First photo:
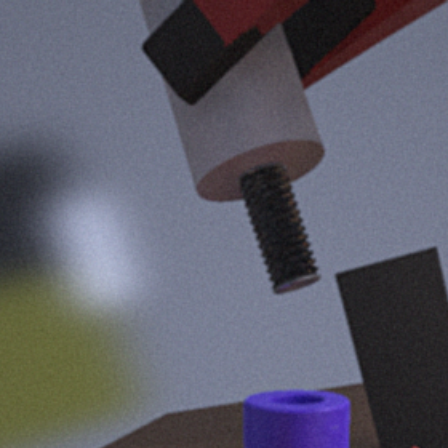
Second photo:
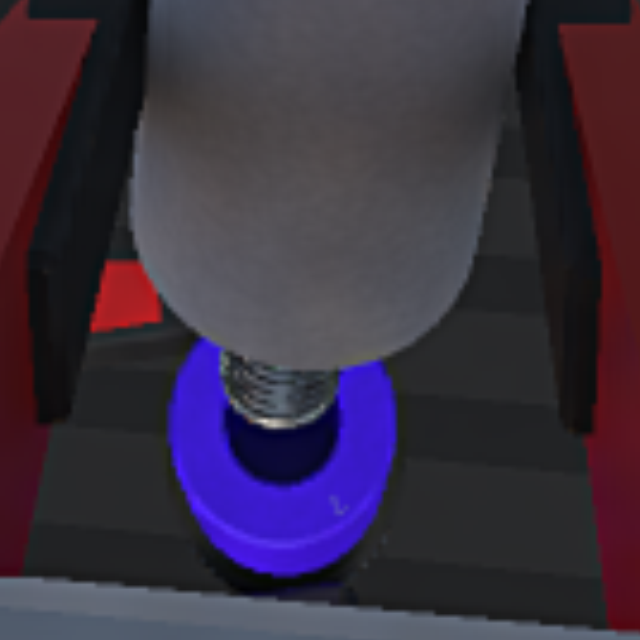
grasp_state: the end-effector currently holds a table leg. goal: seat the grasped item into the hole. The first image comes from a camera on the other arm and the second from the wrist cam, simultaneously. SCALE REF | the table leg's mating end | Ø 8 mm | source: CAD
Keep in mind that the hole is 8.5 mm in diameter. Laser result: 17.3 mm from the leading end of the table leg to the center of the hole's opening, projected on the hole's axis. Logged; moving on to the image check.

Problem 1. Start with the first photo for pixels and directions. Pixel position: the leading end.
(297, 286)
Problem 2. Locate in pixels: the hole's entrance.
(296, 398)
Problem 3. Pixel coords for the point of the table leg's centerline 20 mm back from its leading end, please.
(256, 159)
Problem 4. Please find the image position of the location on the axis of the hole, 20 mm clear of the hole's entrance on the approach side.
(297, 268)
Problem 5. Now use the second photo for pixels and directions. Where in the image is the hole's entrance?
(282, 417)
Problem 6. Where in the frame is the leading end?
(279, 371)
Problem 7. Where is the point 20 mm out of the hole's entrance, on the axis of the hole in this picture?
(279, 360)
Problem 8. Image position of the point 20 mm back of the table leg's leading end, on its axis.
(308, 181)
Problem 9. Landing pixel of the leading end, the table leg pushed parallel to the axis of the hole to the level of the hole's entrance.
(282, 419)
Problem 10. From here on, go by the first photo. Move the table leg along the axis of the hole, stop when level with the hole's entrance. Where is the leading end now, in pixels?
(297, 398)
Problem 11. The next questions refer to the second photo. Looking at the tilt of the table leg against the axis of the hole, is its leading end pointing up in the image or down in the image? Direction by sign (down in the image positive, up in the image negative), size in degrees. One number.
19
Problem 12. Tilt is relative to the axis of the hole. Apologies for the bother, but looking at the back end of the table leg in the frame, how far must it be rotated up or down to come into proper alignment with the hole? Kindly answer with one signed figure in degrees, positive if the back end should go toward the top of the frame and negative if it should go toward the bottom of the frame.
-19°
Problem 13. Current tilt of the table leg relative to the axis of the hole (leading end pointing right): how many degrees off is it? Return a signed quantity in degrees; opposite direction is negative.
-5
